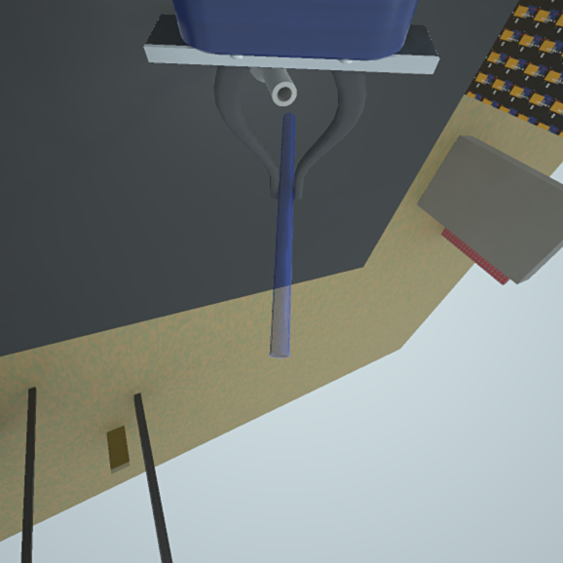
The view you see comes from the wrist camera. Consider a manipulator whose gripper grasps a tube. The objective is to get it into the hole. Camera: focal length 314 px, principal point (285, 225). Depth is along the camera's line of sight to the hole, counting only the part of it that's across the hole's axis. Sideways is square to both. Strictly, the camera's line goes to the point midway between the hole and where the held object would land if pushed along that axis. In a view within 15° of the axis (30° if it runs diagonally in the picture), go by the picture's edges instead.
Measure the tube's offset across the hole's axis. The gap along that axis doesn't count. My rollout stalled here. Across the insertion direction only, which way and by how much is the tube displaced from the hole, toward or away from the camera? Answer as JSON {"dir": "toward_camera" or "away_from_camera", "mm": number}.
{"dir": "away_from_camera", "mm": 8.7}

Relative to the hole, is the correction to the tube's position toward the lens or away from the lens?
Toward the lens

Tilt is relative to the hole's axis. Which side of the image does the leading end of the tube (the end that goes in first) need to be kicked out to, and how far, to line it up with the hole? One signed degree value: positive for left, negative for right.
17.3°
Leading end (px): (289, 117)
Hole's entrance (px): (284, 94)
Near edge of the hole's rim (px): (281, 87)
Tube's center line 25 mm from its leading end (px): (288, 144)
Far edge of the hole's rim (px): (287, 100)
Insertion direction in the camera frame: [-0.24, -0.74, 0.62]
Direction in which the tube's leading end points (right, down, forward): [0.03, -0.84, 0.55]
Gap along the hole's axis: 12.6 mm
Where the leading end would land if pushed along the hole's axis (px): (284, 107)
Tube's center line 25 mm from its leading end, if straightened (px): (299, 139)
